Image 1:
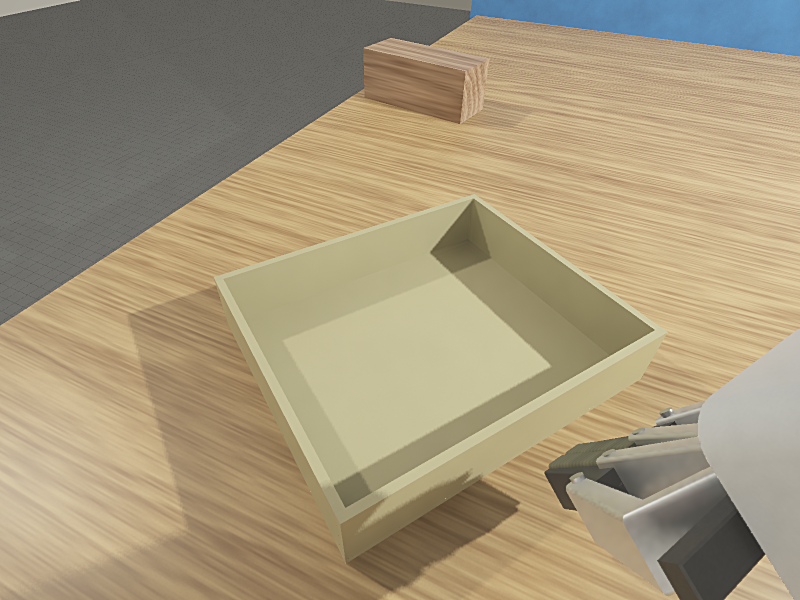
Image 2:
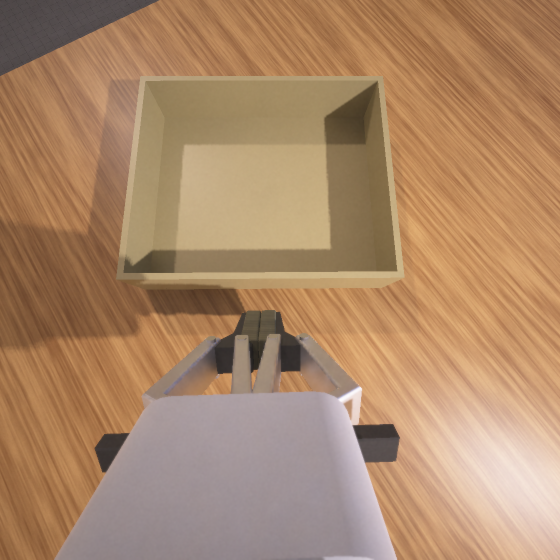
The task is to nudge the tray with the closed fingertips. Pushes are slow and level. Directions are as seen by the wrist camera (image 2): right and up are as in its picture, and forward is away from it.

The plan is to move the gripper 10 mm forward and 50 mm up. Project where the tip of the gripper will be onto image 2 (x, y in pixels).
(262, 246)

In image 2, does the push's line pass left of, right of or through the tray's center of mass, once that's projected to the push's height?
Through it

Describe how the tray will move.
It slides along with almost no turn.

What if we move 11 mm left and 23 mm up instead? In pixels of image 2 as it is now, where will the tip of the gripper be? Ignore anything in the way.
(244, 286)
